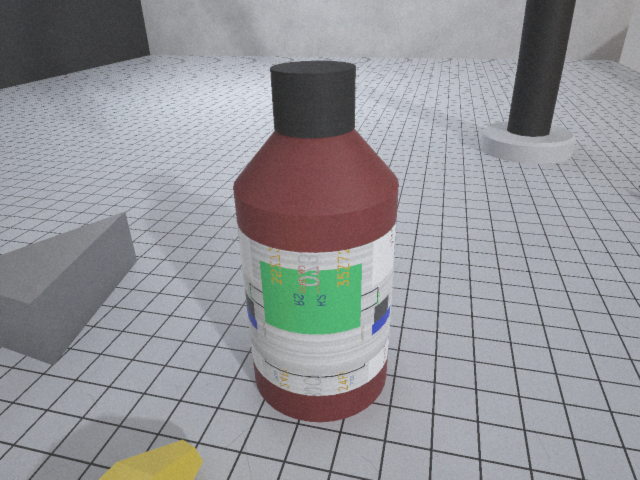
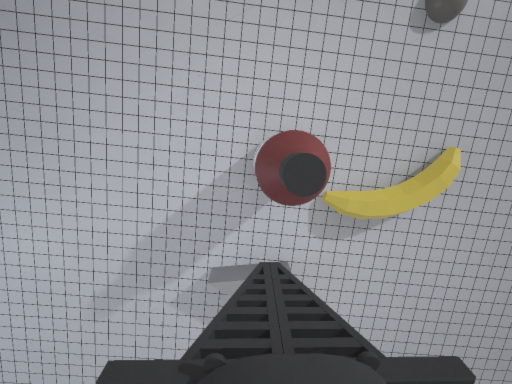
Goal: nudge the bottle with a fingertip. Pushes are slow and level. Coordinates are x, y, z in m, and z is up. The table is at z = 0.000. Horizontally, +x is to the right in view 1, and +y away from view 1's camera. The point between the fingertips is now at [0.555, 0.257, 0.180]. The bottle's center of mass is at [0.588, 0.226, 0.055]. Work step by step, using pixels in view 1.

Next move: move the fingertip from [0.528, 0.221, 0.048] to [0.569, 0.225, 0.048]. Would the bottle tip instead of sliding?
Center of mass: [318, 268]
Path: [169, 290] to [272, 284]
The push is 0.048 m up, and the edge of the base is 0.030 m past the center of mass.
Tipping takes table friction over about 0.6, and most tables have less.
Answer: No.
